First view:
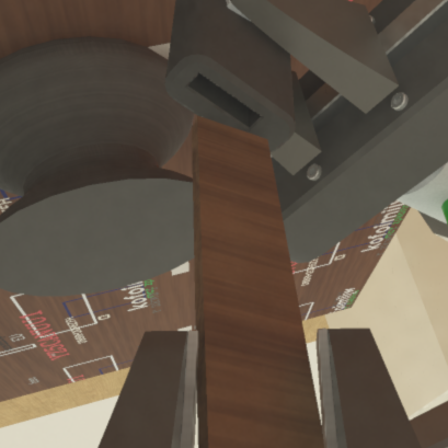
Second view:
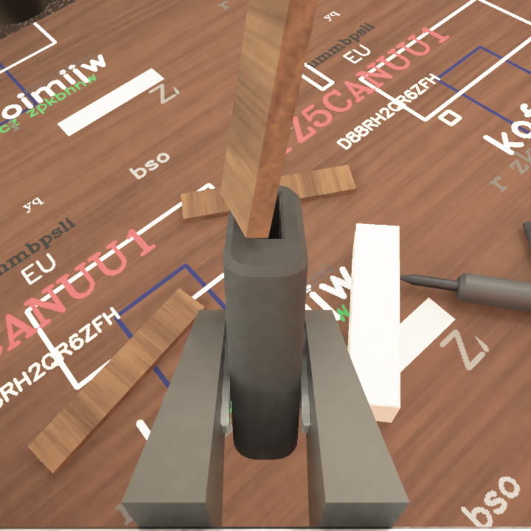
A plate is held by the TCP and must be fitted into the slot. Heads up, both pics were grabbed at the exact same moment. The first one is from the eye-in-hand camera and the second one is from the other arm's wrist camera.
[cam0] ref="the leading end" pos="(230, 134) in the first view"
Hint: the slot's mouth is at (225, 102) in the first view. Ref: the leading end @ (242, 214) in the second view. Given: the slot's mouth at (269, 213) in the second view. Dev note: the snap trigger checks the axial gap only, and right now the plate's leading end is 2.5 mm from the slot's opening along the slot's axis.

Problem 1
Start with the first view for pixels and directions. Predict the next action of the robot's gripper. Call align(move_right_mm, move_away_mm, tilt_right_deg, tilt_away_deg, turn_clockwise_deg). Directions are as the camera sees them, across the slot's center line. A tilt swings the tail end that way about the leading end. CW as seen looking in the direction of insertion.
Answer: align(-1.4, -7.1, -4, 10, 18)
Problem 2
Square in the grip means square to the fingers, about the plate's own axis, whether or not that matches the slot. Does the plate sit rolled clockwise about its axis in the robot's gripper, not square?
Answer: yes
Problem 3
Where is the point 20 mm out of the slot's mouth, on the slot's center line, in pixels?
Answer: (223, 158)
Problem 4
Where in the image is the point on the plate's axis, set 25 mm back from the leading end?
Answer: (236, 190)
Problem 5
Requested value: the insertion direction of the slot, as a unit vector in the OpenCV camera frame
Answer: [-0.03, -0.75, 0.66]
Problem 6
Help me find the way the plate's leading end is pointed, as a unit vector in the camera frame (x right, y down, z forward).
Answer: [-0.10, -0.61, 0.78]
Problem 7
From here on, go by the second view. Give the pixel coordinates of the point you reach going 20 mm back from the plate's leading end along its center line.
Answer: (262, 100)
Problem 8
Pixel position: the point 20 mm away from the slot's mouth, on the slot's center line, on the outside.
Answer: (269, 106)
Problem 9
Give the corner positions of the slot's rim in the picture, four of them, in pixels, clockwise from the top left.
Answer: (258, 192), (279, 192), (282, 237), (257, 237)
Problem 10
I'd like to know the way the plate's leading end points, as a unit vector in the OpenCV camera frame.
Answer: [-0.18, 0.85, 0.50]
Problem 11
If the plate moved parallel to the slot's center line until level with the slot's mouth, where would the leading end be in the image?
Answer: (242, 227)
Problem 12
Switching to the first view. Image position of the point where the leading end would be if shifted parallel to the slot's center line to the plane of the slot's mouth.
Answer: (230, 127)
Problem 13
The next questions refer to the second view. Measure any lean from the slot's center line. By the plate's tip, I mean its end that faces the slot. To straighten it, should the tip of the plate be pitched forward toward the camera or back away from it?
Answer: The tip should be pitched back away from the camera.
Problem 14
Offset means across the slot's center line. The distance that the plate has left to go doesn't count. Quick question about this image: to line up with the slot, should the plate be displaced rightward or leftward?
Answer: It should be displaced rightward.
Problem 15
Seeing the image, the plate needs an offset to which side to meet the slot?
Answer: The right
